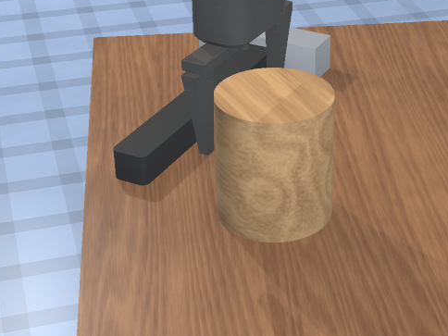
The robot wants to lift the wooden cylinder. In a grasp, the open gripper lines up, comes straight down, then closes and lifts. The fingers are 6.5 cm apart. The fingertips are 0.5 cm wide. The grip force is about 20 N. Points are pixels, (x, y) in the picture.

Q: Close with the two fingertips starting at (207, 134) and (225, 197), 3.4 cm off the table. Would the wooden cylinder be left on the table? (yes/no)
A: yes
